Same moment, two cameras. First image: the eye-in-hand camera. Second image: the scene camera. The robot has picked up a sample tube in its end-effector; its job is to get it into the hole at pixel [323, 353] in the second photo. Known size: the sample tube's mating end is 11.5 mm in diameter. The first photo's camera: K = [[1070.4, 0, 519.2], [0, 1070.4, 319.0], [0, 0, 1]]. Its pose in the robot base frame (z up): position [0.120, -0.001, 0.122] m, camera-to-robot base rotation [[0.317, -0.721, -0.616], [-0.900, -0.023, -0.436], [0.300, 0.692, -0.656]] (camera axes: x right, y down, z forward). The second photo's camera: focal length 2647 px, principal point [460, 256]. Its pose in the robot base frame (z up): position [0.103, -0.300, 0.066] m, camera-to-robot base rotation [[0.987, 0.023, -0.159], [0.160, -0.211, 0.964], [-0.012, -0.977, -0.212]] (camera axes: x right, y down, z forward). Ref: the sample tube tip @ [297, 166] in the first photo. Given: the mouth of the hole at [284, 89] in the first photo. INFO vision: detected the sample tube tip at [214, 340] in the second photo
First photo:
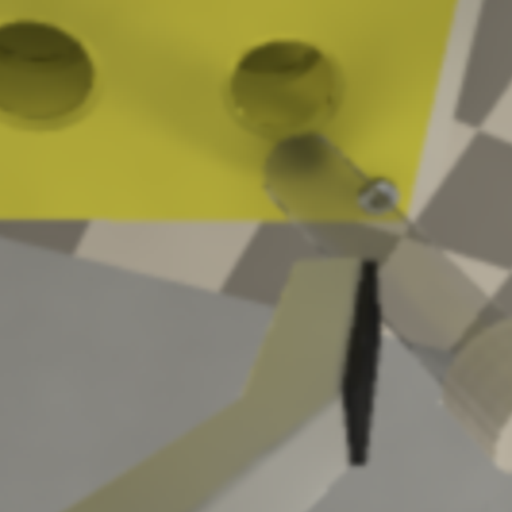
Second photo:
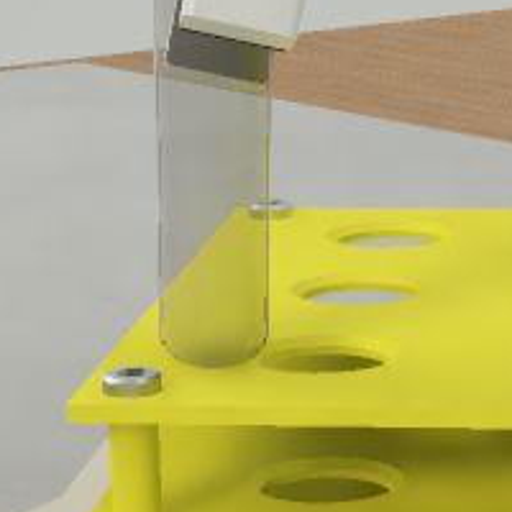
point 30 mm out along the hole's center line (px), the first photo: [325, 232]
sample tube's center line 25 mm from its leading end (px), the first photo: [392, 264]
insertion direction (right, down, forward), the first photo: [-0.30, -0.69, 0.66]
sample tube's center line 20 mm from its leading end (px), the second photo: [213, 175]
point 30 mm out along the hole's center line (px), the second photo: [317, 71]
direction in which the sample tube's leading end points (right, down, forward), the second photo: [-0.05, 0.85, 0.52]
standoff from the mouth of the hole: 0.0019 m
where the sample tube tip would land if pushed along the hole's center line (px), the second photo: [214, 358]
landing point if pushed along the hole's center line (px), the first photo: [294, 158]
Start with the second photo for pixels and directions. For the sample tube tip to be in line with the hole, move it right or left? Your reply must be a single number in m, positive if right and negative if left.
0.0115
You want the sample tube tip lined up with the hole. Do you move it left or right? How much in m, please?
right, 0.0115 m
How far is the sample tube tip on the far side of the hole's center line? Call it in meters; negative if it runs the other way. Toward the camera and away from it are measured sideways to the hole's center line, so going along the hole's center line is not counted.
-0.0007
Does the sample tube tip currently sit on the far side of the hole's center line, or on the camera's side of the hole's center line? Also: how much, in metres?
camera's side, 0.0007 m
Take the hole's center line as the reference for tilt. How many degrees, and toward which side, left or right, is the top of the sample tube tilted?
1.7 degrees, right
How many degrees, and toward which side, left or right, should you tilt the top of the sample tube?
1.7 degrees, left
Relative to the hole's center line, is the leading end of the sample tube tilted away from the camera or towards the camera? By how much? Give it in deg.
away, 19.4°
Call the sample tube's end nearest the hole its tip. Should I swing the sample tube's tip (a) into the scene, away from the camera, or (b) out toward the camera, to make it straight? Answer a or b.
b
